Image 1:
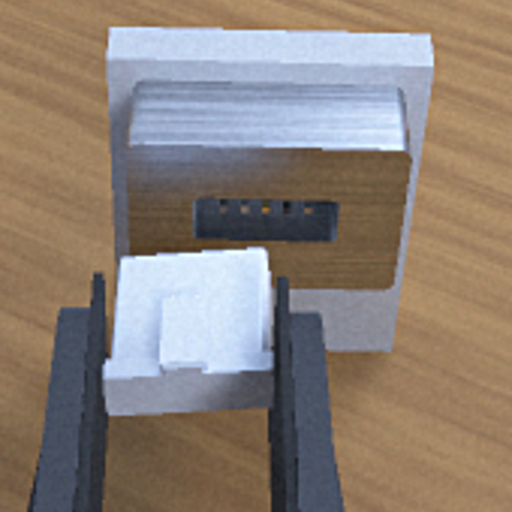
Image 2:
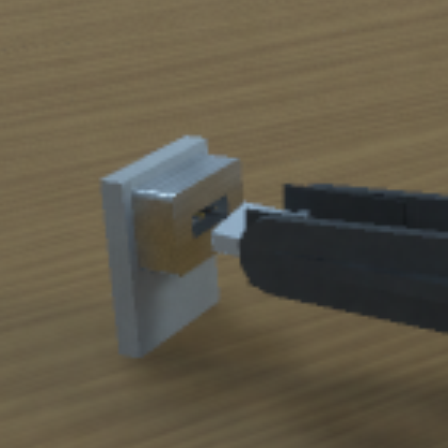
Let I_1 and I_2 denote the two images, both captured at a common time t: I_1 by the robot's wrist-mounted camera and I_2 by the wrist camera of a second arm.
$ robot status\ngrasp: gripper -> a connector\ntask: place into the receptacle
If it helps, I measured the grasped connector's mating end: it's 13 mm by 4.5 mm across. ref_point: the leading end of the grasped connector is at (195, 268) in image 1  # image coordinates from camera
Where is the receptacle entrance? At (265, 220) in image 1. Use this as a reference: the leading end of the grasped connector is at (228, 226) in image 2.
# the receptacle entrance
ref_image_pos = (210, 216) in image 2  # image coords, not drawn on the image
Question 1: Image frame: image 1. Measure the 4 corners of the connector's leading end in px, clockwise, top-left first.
(119, 255), (265, 245), (270, 280), (128, 289)
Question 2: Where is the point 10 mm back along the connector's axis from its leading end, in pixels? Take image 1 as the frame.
(190, 353)
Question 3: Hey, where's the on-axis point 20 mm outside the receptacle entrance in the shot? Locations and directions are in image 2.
(296, 229)
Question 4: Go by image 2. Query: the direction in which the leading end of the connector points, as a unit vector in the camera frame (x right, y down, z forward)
[-0.92, -0.19, 0.34]
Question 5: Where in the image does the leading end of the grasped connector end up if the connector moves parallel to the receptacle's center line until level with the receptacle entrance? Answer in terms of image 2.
(193, 220)
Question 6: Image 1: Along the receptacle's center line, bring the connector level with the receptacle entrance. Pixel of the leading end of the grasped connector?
(198, 208)
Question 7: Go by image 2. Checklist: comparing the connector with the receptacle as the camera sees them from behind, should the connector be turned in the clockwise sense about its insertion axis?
Yes
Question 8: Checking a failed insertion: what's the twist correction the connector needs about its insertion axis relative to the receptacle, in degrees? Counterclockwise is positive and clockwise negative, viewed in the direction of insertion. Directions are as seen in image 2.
-8°
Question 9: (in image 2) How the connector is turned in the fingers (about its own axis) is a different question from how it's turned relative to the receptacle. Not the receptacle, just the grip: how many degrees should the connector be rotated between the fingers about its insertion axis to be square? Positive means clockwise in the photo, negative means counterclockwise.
9°
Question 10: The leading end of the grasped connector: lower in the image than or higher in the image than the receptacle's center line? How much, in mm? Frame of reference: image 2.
lower, 1.4 mm
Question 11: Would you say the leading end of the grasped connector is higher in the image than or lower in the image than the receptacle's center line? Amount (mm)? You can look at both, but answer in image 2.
lower, 1.4 mm
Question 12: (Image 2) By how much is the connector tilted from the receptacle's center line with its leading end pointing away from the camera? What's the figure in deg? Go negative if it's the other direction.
-1
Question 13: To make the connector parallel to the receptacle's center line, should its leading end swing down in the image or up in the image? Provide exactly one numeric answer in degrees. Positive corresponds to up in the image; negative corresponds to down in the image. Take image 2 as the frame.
-4
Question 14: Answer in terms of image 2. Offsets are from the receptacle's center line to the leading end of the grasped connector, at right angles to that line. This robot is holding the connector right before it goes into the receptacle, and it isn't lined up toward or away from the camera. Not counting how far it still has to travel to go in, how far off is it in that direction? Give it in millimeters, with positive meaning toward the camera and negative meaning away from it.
+6.3 mm
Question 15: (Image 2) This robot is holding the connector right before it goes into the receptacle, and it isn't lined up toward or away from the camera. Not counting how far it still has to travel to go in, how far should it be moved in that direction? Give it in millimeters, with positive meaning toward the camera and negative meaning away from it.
-6.3 mm
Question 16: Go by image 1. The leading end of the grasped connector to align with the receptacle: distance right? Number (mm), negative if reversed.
+6.3
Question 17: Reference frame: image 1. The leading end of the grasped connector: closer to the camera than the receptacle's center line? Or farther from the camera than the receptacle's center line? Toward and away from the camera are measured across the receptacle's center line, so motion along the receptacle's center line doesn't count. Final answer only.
closer
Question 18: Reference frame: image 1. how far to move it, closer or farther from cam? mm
farther, 1.4 mm
